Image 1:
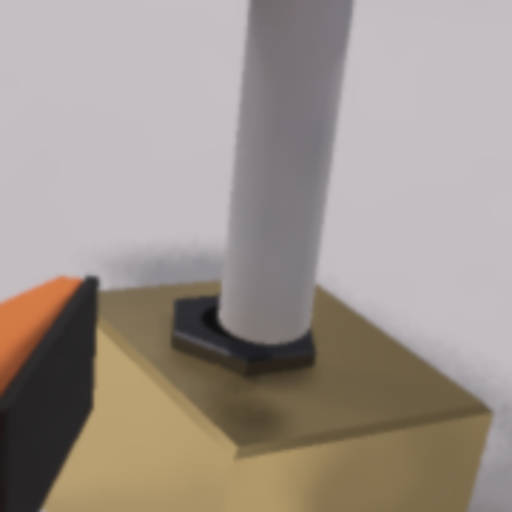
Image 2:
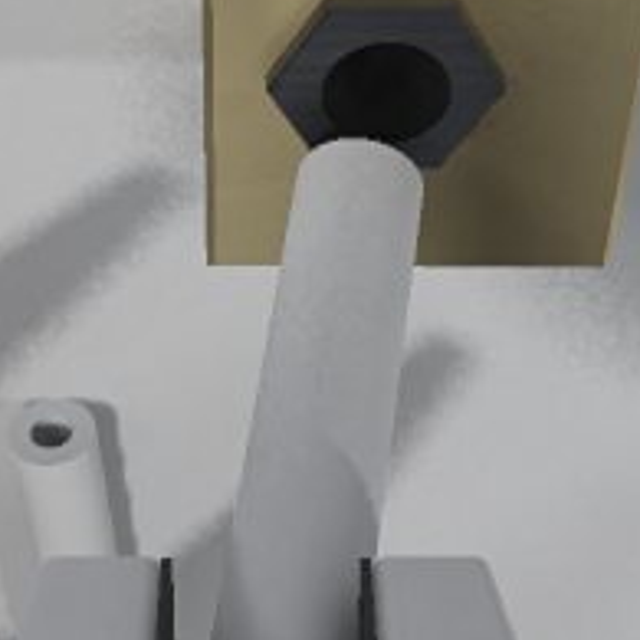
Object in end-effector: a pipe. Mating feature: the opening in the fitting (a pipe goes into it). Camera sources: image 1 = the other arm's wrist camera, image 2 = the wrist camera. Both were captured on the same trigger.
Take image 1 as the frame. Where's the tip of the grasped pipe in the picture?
[264, 318]
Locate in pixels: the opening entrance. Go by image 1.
[244, 323]
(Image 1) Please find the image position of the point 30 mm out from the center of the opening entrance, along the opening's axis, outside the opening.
[286, 100]
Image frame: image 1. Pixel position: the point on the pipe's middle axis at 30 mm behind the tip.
[291, 91]
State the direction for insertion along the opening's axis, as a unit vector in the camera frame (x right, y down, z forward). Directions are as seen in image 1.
[-0.18, 0.92, 0.35]
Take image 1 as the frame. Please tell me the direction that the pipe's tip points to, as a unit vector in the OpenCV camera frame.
[-0.11, 0.87, 0.49]
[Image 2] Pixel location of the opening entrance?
[386, 94]
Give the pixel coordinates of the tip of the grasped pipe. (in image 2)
[359, 184]
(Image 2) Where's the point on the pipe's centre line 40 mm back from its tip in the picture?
[299, 568]
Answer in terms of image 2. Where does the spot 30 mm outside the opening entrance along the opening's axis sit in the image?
[403, 344]
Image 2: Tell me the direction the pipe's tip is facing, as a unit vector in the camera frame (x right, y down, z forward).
[0.14, -0.75, 0.64]
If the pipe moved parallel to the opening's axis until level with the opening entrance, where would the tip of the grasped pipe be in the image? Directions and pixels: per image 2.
[358, 152]
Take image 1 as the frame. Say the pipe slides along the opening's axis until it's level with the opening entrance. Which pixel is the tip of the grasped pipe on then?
[258, 348]
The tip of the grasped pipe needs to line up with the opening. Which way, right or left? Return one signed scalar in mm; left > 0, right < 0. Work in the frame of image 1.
2
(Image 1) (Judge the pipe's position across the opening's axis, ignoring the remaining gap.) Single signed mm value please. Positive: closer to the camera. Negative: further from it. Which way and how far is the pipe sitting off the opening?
7
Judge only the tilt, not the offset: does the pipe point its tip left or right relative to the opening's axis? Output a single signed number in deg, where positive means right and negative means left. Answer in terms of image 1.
4
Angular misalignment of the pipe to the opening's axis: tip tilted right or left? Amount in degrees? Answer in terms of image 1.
Right, 4°
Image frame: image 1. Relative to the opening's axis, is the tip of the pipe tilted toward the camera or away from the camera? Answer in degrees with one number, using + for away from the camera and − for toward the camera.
9
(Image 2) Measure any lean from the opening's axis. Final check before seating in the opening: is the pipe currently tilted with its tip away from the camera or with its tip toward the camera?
It is tilted with its tip 4° toward the camera.
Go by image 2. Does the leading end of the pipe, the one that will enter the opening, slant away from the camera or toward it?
toward
